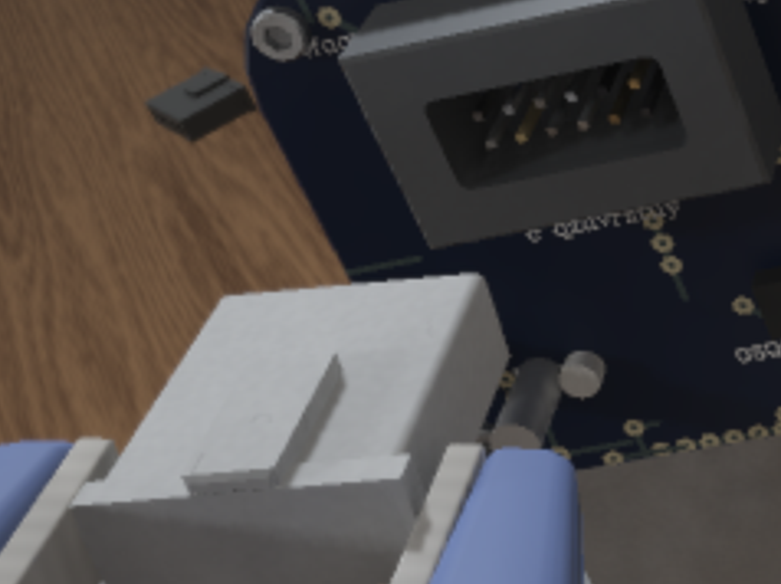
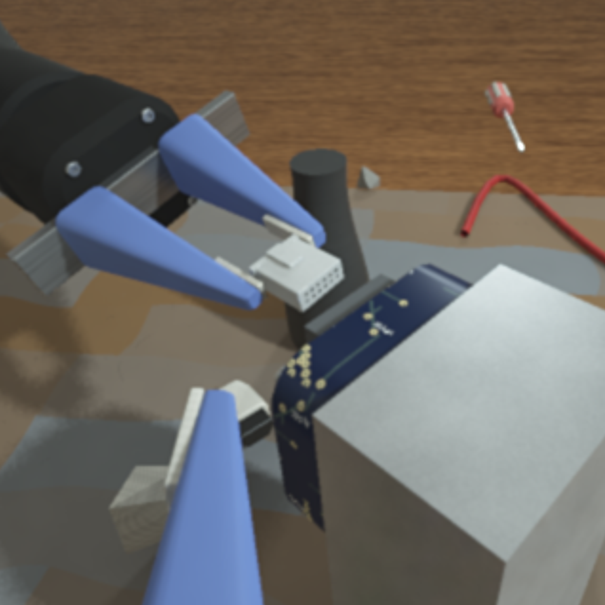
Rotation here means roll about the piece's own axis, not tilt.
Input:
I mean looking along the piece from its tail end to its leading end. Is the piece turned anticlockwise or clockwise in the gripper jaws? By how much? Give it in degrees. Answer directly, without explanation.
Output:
Anticlockwise, 7°
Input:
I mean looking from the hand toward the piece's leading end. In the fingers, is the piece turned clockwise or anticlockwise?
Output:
Anticlockwise
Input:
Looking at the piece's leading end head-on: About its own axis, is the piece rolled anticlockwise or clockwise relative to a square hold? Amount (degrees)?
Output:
Clockwise, 7°
